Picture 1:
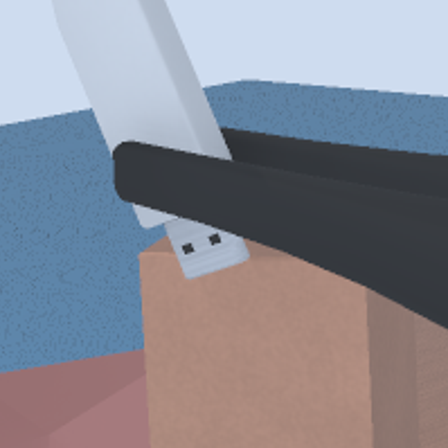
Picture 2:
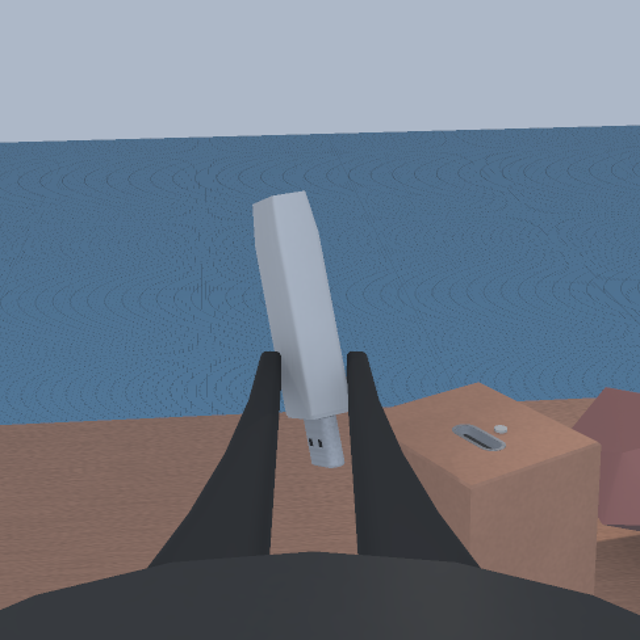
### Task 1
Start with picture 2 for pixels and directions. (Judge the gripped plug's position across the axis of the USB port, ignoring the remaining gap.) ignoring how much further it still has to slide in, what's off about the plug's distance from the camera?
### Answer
it's too close
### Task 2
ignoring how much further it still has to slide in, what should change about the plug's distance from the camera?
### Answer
make it farther
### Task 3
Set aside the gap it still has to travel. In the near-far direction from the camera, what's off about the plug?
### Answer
It's too near the camera.
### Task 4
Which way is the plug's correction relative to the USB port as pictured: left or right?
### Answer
Right
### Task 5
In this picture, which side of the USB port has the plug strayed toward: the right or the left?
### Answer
It has strayed toward the left.
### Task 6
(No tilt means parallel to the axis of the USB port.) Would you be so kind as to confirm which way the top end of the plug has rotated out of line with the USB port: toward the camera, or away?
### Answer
Away
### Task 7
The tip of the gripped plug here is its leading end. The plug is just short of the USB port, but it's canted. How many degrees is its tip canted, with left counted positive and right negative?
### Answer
-12°
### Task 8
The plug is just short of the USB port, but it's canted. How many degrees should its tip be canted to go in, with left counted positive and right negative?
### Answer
+12°
